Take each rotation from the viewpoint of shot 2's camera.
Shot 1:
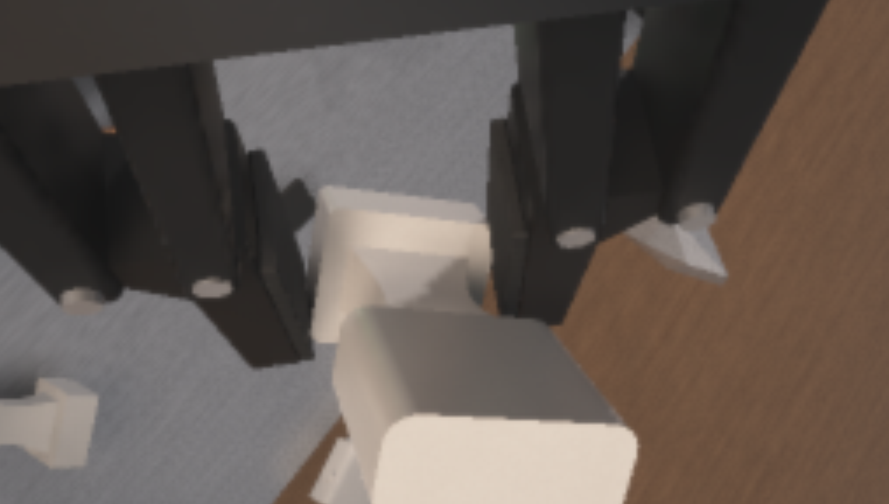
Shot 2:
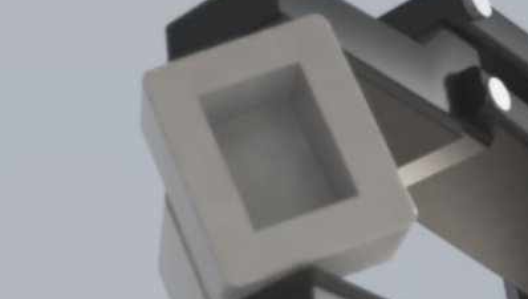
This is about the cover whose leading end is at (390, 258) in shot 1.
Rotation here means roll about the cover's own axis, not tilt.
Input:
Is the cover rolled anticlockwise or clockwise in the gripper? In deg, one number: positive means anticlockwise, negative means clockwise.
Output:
17.7
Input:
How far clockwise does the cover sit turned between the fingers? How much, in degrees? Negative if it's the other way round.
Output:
-17.7
